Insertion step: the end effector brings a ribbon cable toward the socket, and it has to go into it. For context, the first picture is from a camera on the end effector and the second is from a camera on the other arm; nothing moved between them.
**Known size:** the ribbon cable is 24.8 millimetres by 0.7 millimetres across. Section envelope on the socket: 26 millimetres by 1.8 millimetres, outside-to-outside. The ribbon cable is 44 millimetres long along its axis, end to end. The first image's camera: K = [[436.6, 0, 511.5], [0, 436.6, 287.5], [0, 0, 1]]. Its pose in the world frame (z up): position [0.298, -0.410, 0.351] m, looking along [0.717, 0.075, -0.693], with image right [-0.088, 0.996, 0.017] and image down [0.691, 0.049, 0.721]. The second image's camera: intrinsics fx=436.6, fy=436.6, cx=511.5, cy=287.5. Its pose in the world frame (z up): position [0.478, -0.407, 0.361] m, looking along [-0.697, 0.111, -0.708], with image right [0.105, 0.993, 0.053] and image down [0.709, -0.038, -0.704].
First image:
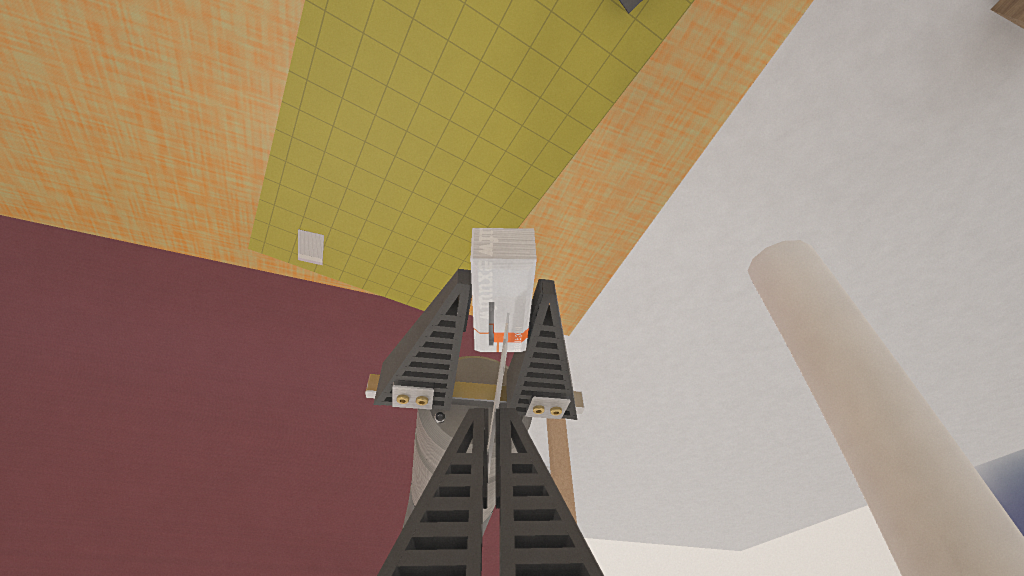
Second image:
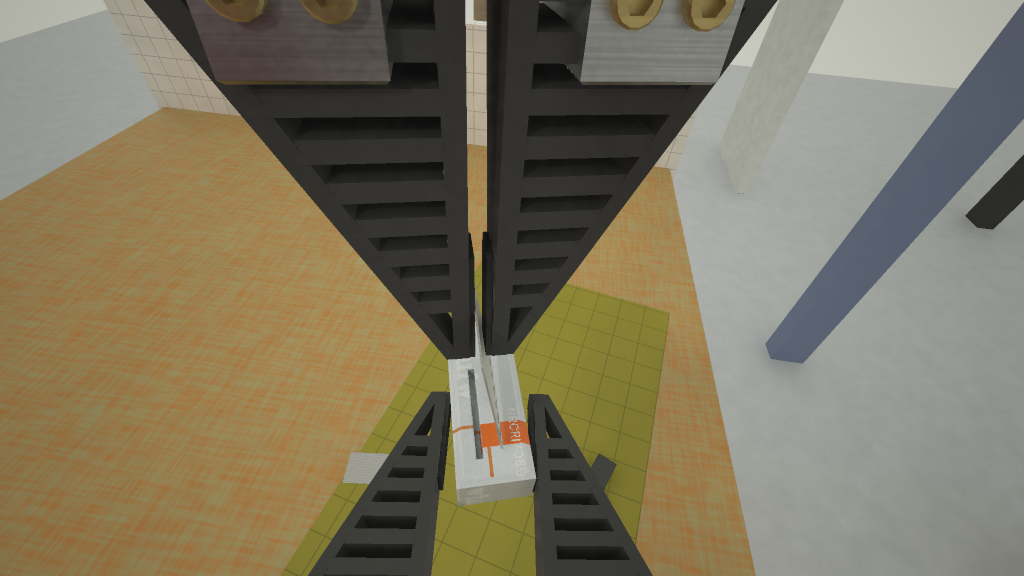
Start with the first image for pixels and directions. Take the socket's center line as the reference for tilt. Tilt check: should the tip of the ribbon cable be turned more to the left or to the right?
left

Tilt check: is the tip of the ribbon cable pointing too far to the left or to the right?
right

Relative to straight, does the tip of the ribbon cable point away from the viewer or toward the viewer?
toward

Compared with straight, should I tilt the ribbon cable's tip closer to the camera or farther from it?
Farther from the camera.
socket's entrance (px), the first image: (491, 325)
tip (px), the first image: (507, 332)
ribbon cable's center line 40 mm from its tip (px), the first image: (490, 449)
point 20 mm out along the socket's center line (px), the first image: (490, 376)
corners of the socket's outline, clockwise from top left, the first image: (488, 302), (494, 302), (493, 346), (488, 346)
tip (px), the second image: (495, 402)
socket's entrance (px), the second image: (475, 410)
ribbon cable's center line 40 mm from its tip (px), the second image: (477, 320)
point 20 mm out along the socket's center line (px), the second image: (475, 371)
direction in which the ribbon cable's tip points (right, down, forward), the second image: [0.06, 0.61, 0.79]
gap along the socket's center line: 3 mm
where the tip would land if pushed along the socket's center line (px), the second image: (495, 407)
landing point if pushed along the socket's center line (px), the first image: (507, 325)

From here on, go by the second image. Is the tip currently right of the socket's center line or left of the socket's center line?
right

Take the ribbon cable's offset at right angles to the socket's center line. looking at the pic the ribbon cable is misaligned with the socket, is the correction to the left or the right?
to the left

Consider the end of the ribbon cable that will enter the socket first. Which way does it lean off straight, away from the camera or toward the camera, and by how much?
Away from the camera, 5°

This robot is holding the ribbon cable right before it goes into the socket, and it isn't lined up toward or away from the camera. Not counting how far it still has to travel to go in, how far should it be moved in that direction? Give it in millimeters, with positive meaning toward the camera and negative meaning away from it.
+1 mm

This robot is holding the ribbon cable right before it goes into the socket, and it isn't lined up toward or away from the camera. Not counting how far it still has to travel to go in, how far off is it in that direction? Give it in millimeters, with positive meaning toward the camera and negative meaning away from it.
-1 mm
